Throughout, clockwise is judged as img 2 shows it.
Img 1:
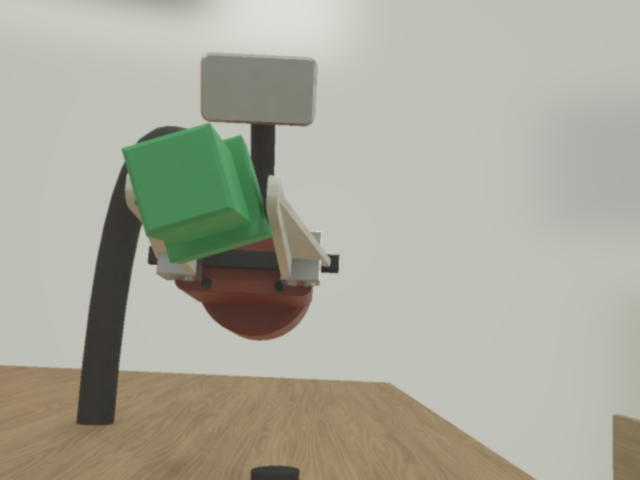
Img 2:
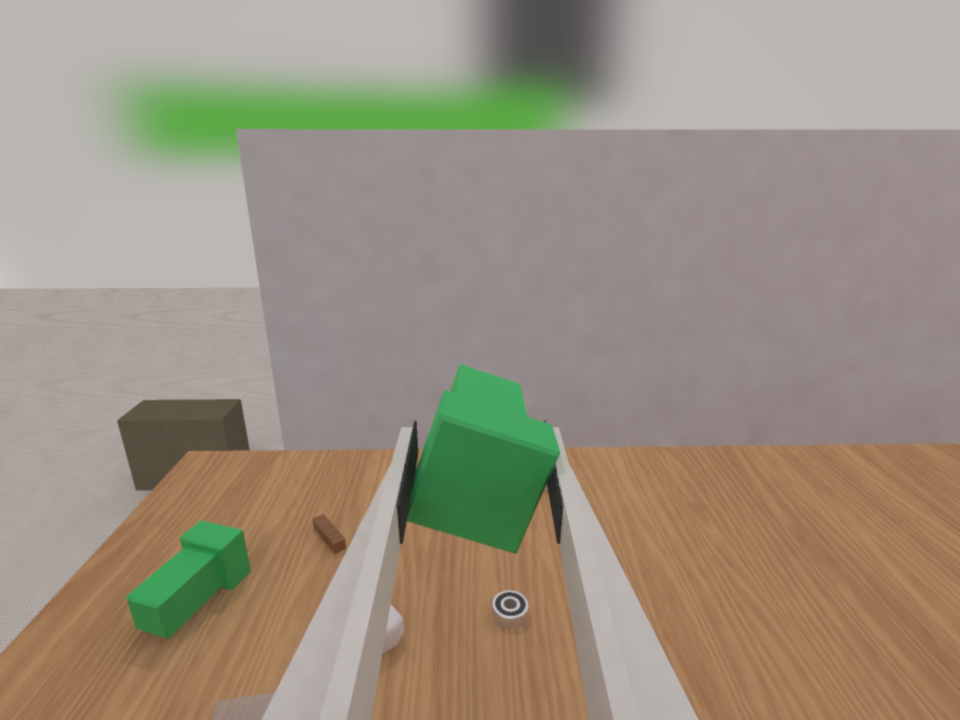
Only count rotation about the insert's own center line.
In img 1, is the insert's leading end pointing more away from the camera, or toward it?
Toward
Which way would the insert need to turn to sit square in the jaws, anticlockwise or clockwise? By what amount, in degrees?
19° anticlockwise
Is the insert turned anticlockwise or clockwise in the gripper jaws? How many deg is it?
19° clockwise
